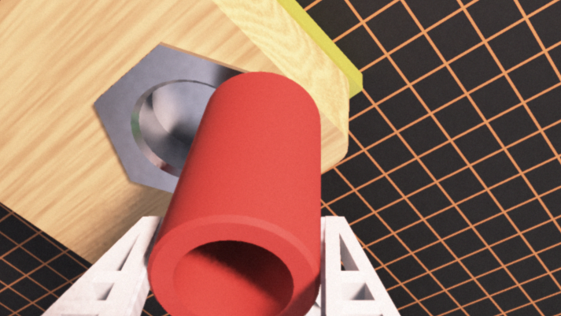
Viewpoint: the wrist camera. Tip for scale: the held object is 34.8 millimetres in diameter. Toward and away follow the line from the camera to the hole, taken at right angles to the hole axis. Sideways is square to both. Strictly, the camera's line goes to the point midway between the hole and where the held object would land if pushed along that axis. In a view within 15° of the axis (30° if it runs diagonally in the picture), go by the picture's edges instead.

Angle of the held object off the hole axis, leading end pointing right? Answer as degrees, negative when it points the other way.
-2
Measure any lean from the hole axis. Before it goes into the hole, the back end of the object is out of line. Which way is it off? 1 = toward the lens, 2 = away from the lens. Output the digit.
1
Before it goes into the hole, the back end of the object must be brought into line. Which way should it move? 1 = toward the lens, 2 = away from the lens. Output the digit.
2
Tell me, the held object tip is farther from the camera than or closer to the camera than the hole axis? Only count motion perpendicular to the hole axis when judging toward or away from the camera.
Closer
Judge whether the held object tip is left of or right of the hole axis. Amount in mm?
Right, 19.4 mm
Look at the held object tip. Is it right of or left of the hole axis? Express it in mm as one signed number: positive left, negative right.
-19.4
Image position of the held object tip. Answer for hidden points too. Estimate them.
(262,124)
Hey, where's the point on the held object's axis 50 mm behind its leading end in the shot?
(241,241)
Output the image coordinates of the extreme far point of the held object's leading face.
(245,168)
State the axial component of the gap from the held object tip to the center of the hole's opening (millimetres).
9.3 mm
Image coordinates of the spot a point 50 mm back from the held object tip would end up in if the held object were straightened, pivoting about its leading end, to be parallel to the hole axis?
(230,250)
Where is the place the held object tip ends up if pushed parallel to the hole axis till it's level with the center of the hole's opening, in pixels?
(266,107)
